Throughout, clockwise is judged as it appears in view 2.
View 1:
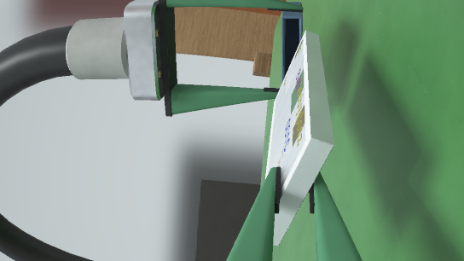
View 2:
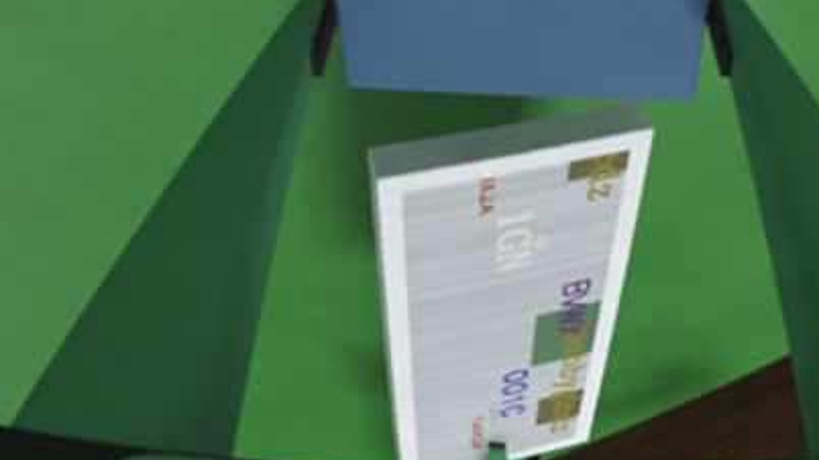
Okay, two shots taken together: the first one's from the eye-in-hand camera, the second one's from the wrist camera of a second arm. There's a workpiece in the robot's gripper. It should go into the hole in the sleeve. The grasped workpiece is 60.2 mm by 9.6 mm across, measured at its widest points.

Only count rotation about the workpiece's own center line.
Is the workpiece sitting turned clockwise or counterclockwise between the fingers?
counterclockwise
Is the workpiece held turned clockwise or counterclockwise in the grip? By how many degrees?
counterclockwise, 22°
